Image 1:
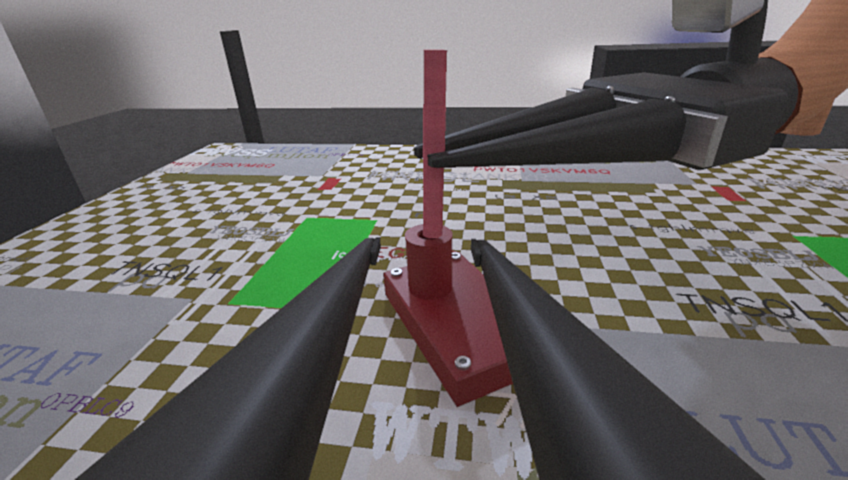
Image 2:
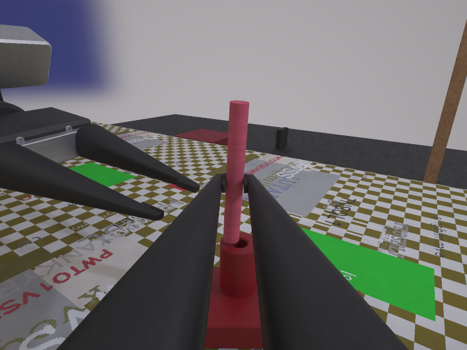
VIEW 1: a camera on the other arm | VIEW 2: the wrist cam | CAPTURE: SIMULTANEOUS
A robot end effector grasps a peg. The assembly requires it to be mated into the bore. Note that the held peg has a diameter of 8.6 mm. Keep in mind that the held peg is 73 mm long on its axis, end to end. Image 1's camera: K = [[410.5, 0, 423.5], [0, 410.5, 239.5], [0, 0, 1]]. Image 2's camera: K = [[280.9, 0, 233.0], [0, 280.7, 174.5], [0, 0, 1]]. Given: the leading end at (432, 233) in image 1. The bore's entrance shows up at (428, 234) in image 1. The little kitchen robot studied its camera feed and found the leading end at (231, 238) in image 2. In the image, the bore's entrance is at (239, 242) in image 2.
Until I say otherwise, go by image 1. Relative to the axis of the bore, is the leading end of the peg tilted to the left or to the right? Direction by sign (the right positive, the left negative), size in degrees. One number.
-2

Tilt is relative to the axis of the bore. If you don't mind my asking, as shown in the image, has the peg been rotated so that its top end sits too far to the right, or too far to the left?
Its top end sits 2° too far to the right.

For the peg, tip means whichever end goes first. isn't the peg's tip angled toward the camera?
yes

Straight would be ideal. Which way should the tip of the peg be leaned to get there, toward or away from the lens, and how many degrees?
Away from the lens, 4°

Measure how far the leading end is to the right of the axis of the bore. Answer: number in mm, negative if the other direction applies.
1.8

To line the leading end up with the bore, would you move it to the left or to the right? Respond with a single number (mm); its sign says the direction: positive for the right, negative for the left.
-1.8

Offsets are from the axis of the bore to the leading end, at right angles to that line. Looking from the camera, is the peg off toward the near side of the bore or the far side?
Near side

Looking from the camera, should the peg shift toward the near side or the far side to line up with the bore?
Far side

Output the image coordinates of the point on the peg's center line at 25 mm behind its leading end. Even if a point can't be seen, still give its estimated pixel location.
(433, 178)

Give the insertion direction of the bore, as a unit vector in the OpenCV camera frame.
[0.03, 0.87, 0.49]

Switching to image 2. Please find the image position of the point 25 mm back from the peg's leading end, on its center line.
(233, 197)

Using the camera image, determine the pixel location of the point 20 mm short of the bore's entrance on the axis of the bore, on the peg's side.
(240, 209)

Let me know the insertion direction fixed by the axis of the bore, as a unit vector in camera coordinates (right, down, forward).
[-0.01, 0.94, 0.35]

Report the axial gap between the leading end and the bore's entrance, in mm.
2.2

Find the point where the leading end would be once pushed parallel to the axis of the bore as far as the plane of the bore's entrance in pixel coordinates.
(231, 242)

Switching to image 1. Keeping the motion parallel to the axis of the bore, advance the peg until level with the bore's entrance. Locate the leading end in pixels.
(432, 238)

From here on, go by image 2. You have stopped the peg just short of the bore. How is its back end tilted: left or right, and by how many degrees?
Right, 2°
